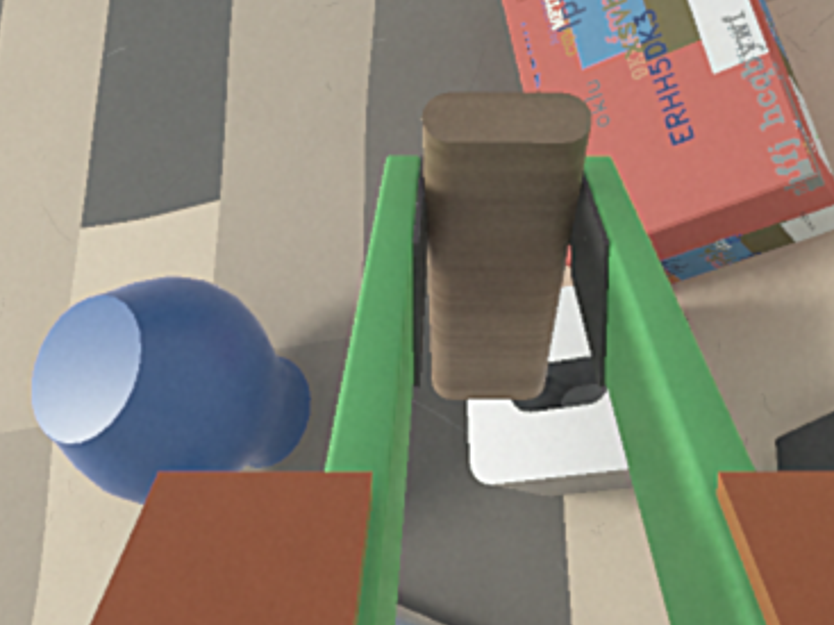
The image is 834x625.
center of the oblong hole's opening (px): (557, 384)
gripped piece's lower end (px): (488, 379)
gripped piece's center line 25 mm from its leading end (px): (492, 323)
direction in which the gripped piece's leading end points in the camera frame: [-0.01, 0.60, 0.80]
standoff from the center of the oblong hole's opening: 39 mm
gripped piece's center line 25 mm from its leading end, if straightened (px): (420, 354)
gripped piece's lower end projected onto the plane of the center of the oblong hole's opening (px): (571, 411)
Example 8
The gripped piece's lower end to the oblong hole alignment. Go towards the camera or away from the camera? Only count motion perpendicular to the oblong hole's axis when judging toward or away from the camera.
away
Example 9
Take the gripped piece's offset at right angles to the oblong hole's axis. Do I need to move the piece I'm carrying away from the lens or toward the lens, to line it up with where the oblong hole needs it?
I need to move it away from the lens.
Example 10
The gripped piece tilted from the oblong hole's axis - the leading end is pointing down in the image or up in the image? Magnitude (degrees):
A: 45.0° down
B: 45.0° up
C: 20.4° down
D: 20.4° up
C
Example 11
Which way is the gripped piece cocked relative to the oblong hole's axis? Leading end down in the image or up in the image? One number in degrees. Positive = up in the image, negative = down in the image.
-20.4
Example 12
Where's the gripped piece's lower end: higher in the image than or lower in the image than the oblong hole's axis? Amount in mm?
4 mm lower
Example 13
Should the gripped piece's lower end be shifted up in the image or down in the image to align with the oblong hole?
up
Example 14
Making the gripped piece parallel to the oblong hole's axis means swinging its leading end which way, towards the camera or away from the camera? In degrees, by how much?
22.4° towards
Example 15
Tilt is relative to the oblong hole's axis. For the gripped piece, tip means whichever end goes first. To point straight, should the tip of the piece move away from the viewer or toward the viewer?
toward
